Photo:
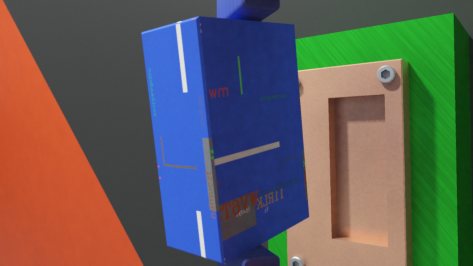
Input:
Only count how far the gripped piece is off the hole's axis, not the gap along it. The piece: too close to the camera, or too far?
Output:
Too far
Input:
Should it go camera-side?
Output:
Yes.
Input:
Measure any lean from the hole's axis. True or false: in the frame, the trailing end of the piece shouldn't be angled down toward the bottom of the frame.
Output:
True
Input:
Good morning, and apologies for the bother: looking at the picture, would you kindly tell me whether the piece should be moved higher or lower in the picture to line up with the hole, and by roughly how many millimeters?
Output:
Lower, by 20.8 mm
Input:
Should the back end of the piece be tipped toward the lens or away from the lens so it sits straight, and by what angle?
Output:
Toward the lens, 8°
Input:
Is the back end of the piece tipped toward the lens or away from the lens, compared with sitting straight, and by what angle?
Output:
Away from the lens, 8°
